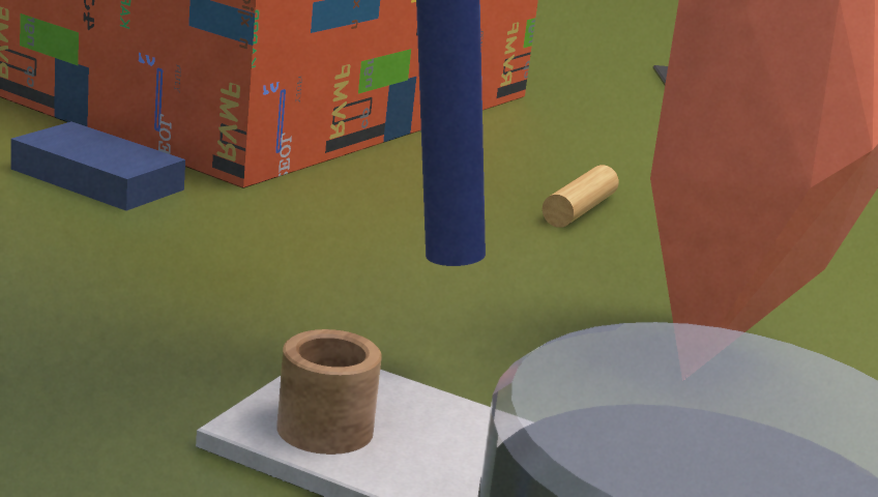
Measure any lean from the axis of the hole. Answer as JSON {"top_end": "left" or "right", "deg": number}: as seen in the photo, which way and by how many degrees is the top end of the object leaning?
{"top_end": "left", "deg": 8}
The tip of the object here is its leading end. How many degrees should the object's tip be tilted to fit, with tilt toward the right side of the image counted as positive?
-8°
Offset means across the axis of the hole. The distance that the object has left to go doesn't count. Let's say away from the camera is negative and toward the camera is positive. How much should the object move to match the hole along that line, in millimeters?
+34 mm
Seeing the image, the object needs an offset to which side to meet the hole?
The left
